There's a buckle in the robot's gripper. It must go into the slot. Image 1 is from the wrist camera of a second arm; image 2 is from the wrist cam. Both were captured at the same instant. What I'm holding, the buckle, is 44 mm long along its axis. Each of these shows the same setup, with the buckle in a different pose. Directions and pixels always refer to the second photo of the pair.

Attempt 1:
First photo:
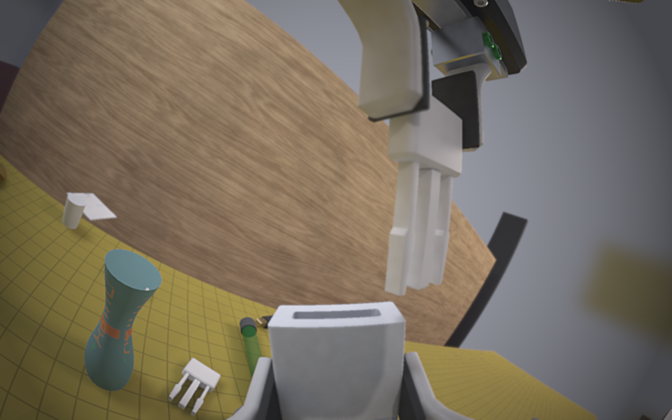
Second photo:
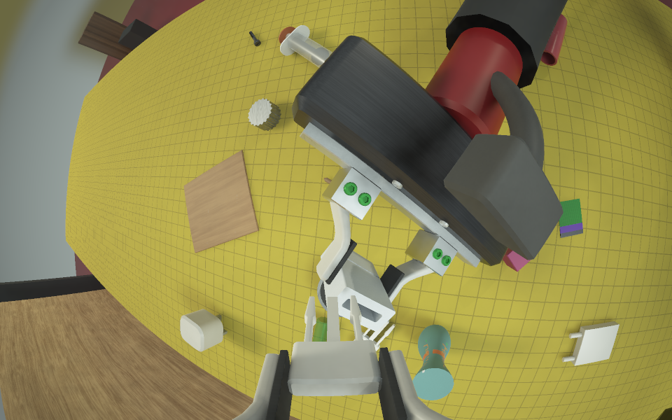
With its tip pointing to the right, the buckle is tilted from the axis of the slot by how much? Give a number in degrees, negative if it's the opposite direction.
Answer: 4
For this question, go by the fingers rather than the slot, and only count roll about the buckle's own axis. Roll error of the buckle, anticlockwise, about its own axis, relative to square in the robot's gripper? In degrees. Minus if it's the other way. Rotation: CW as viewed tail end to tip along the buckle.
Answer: 0
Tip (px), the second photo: [332, 300]
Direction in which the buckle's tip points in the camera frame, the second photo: [-0.03, -0.22, 0.98]

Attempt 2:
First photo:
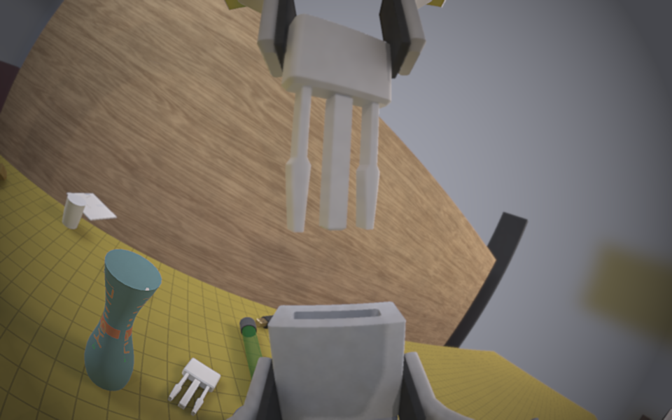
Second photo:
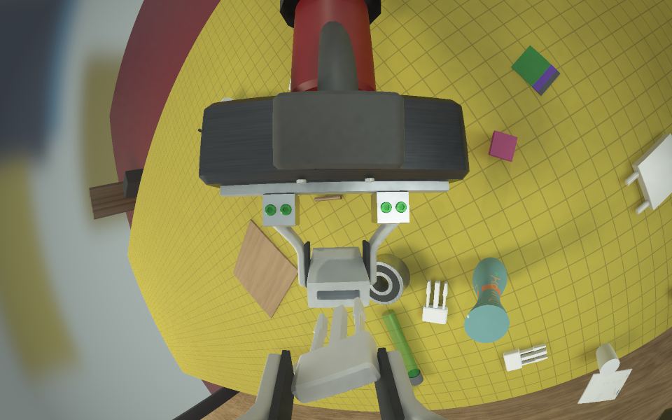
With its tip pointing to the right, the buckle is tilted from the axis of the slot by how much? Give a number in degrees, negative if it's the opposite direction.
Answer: 4
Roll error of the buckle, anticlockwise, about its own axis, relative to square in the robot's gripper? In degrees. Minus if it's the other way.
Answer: 28
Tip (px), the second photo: [340, 309]
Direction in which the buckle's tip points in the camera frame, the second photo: [0.06, -0.10, 0.99]

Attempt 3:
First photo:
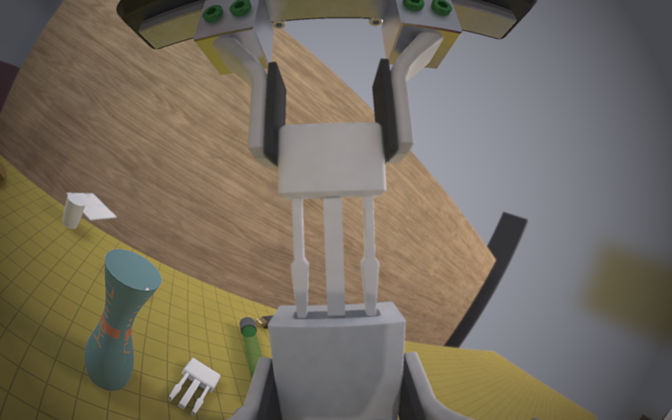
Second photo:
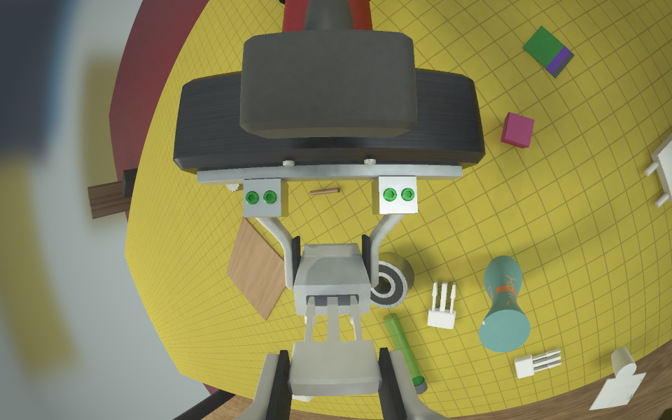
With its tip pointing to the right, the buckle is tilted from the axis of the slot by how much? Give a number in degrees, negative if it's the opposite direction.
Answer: 0
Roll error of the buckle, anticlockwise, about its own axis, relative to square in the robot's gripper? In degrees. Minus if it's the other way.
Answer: 0
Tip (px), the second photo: [332, 300]
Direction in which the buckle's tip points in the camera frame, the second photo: [-0.03, -0.22, 0.98]

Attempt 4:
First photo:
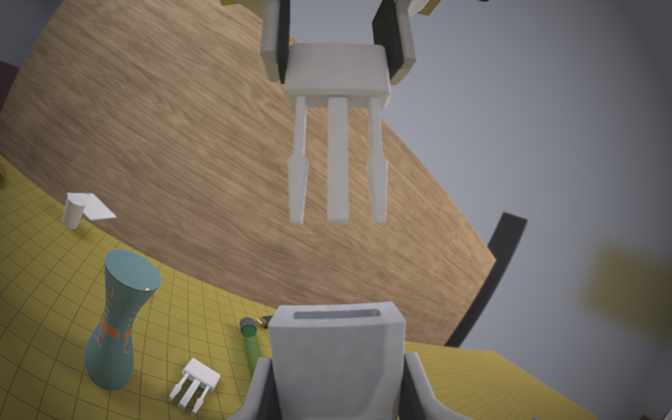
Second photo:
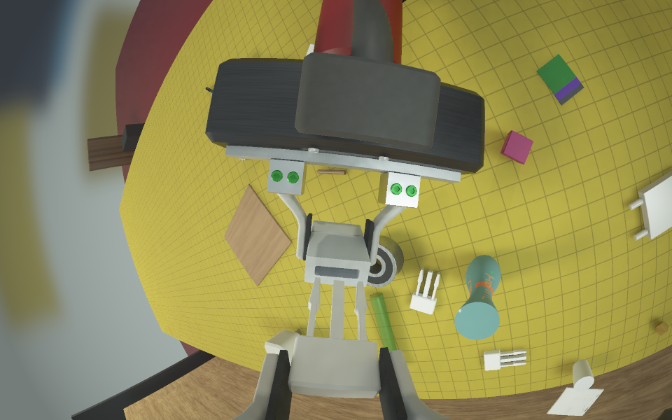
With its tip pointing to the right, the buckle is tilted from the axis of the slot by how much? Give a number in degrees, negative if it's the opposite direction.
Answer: 3
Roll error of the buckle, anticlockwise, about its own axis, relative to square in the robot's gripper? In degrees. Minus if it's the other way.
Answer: -6
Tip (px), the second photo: [338, 283]
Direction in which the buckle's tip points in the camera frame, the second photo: [0.03, -0.44, 0.90]
